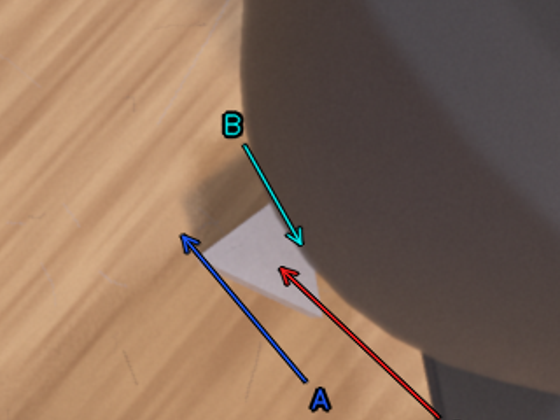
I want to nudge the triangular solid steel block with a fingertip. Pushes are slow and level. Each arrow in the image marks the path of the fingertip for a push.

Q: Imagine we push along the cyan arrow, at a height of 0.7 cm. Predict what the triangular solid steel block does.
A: It slides, and turns clockwise by about 55° (seen from above).
